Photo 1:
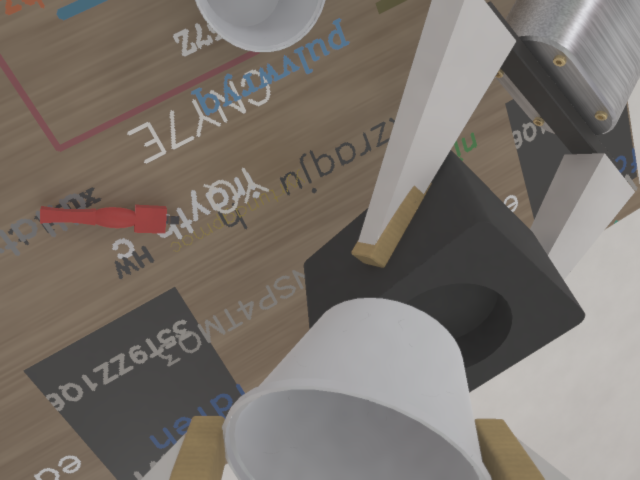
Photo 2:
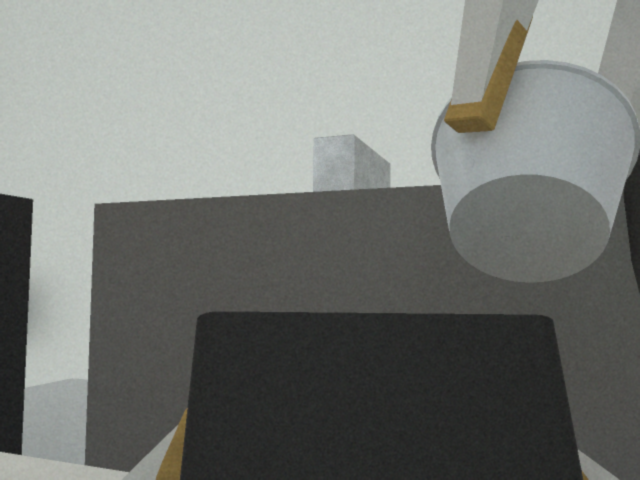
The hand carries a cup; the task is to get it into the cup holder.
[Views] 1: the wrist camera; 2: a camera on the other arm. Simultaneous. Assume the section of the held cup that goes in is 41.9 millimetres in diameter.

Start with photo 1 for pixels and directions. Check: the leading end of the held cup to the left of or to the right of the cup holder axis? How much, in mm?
21.3 mm left
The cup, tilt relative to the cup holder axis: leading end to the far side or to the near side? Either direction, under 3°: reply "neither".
Far side
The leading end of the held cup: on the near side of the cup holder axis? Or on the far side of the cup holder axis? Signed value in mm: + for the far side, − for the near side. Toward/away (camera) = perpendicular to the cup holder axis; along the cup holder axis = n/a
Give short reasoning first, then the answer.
Photo 1: leading end at (385, 356), cup holder at (449, 331)
Photo 2: leading end at (525, 233), cup holder at (366, 365)
Let g be the gap along the axis, d the offset away from photo 1's camera, and s the offset to the right in photo 1
s ≈ -21.3 mm
In photo 1 it looks 1.1 mm out along the axis: 0.76 g + 0.65 d + 0.04 s = 1.1
In photo 2 it looks 35.3 mm out along the axis: 0.97 g - 0.09 d + 0.23 s = 35.3
Solving: g = 37.6 mm, d = -41.0 mm
=> -41.0
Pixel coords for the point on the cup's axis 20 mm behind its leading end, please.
(368, 414)
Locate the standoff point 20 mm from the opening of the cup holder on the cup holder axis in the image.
(464, 374)
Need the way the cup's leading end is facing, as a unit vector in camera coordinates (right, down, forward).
[0.30, -0.57, 0.77]
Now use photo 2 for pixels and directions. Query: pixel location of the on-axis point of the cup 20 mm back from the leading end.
(527, 186)
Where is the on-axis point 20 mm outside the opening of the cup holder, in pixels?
(364, 290)
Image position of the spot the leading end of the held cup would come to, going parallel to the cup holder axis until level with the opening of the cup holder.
(549, 367)
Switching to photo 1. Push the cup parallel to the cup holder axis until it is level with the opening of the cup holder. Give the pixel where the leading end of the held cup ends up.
(365, 268)
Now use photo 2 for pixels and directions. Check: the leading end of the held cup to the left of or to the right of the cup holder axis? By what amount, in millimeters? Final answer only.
44.1 mm right
